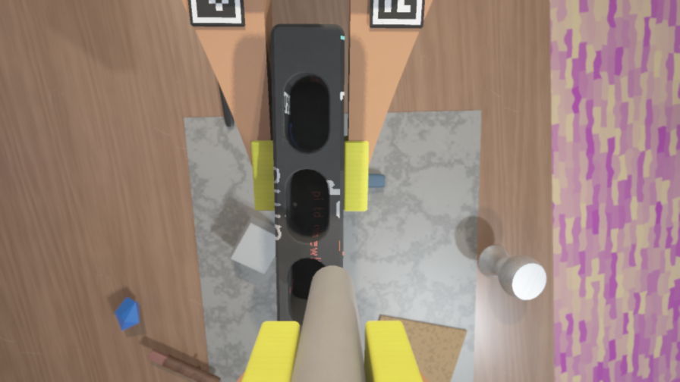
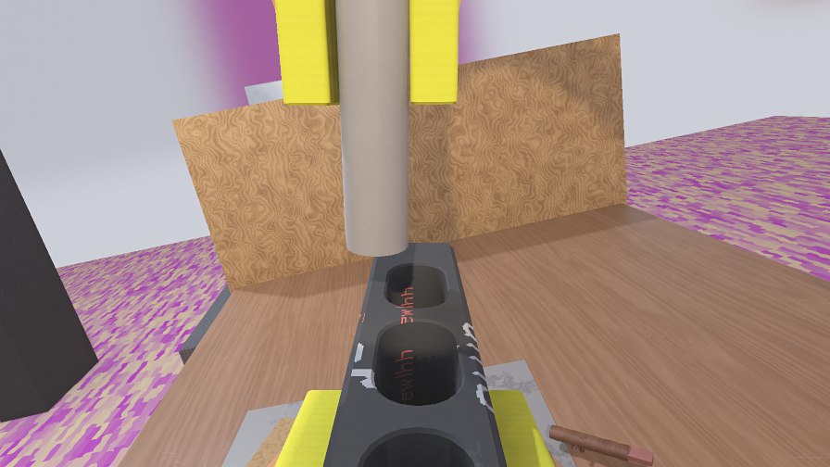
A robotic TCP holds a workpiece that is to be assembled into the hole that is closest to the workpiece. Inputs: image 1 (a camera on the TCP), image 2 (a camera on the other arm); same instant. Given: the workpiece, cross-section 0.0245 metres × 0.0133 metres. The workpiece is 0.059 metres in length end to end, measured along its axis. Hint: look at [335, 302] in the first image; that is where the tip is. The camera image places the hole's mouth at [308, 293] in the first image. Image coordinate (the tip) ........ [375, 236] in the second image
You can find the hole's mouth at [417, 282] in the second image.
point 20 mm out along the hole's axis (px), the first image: [303, 322]
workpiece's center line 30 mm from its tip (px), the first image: [333, 357]
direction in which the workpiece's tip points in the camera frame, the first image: [0.00, -0.12, 0.99]
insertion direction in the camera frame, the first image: [-0.01, -0.16, 0.99]
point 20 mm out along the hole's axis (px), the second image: [417, 203]
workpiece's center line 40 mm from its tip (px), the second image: [371, 46]
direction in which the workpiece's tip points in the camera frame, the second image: [-0.01, 0.94, 0.33]
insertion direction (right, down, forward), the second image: [0.00, 0.95, 0.30]
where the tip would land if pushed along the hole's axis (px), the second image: [376, 287]
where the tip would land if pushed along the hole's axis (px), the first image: [335, 285]

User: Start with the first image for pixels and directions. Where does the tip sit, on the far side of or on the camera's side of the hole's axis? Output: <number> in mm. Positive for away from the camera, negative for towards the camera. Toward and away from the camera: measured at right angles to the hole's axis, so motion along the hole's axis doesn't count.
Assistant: -4

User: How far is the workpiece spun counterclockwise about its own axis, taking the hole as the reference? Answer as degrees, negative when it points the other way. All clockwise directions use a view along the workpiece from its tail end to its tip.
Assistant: 10

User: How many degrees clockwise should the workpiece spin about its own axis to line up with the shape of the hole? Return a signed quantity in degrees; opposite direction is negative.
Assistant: 10

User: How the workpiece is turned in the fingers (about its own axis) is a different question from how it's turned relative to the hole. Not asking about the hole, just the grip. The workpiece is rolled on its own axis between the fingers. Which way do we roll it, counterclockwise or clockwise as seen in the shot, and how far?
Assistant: Clockwise, 10°

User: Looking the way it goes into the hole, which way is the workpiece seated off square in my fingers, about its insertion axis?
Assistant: Counterclockwise

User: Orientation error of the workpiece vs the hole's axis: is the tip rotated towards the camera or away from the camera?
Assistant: away
